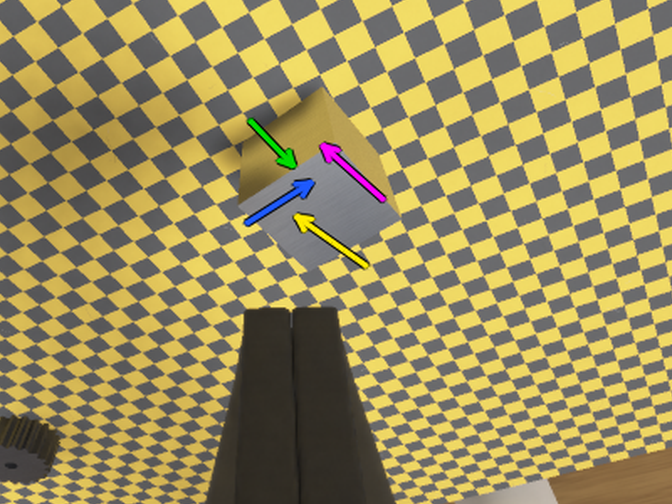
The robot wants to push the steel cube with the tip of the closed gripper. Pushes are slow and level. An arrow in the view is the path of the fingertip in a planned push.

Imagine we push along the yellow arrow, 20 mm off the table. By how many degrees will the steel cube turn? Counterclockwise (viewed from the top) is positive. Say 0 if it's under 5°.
-24
